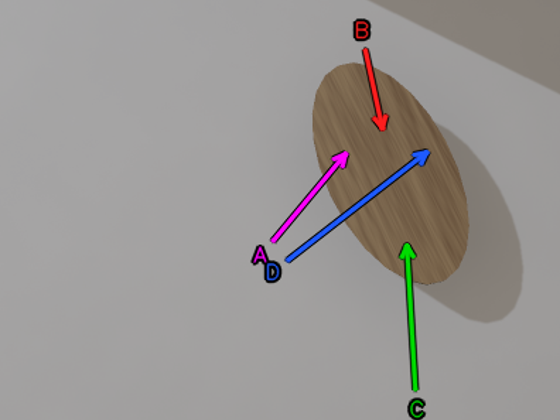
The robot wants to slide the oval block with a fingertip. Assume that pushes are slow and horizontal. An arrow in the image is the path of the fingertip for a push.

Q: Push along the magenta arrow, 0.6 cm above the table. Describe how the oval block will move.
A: It slides, and turns clockwise by about 20° (seen from above).
